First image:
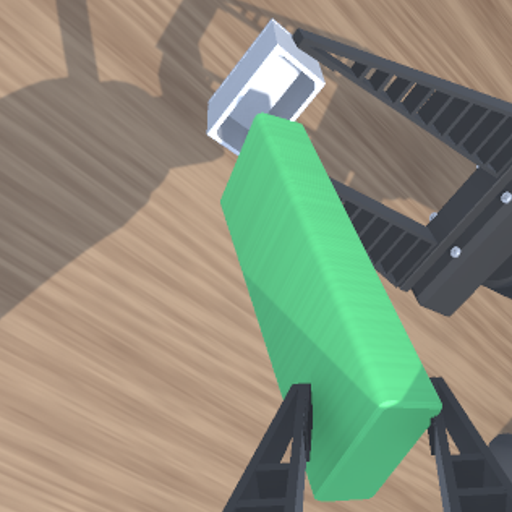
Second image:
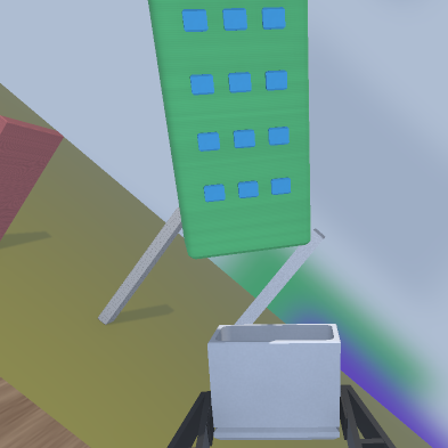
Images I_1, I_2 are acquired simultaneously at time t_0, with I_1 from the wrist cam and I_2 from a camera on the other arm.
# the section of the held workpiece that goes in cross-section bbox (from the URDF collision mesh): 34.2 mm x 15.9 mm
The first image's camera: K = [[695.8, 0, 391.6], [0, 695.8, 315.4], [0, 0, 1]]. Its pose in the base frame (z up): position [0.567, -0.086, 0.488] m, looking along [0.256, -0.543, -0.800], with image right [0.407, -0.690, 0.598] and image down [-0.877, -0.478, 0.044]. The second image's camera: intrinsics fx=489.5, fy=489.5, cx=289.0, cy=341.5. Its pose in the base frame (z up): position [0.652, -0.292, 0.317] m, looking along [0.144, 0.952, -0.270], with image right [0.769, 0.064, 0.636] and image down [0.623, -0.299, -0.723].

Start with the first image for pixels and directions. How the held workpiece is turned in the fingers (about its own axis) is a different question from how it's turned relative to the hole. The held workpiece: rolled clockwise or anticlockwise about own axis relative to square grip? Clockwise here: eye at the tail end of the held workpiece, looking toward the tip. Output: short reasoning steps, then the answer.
Across its tip, its midline runs from x=239, y=159 to x=281, y=169
Square in the fingers, that would run from x=237, y=169 to x=282, y=159
So it's rolled about 30° clockwise
Answer: Clockwise

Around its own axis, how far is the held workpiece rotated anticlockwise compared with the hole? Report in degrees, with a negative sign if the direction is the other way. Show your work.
Across its tip, its midline runs from x=239, y=159 to x=281, y=169
Matched to the hole, that would run from x=242, y=154 to x=278, y=174
So it's rolled about 17° anticlockwise
Answer: 17

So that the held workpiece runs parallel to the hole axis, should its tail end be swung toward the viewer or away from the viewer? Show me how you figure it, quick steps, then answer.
If it were straight, the held workpiece would be seen about 25° from end-on
It's seen about 36° from end-on
Its tail end leans 36 - 25 = 11° away from the viewer, so its tip points toward the viewer
Answer: Toward

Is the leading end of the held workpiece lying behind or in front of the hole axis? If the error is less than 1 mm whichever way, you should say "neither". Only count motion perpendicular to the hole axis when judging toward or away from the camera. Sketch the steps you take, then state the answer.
The first image: tip at x=260, y=164, hole at x=265, y=109
The second image: tip at x=247, y=243, hole at x=275, y=332
Let g be the gap along the axis, d the offset away from the first image's camera, and s the offset to the right in the first image
s ≈ -3.6 mm
In the first image it looks 15.8 mm out along the axis: 0.36 g + 0.93 d + 0.02 s = 15.8
In the second image it looks 25.5 mm out along the axis: 0.96 g - 0.18 d - 0.22 s = 25.5
Solving: g = 27.0 mm, d = 6.6 mm
Answer: Behind

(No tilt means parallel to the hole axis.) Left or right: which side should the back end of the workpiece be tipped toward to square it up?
Left

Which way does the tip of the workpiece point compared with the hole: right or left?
Left
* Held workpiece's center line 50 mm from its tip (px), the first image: x=304, y=273
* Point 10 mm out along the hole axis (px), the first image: x=267, y=121
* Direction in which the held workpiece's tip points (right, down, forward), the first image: [-0.35, -0.70, 0.62]
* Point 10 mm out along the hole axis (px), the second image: x=274, y=300
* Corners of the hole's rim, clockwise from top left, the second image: x=222, y=325, x=331, y=324, x=334, y=339, x=213, y=341
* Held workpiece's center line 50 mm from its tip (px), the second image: x=230, y=36
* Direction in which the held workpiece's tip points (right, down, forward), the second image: [0.04, 0.86, 0.52]
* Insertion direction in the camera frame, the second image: [0.02, 0.95, 0.30]
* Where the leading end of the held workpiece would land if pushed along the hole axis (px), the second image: x=251, y=334
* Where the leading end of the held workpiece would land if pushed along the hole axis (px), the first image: x=257, y=129
